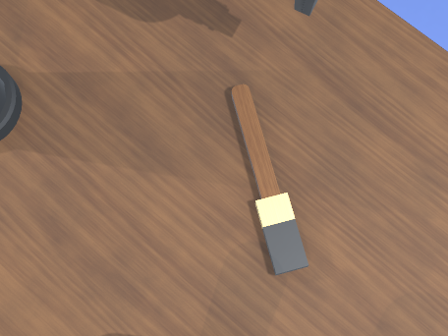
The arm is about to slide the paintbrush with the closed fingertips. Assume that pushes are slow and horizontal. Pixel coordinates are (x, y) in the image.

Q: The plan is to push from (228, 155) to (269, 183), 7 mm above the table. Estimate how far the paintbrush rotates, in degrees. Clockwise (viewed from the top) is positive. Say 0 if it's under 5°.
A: 15
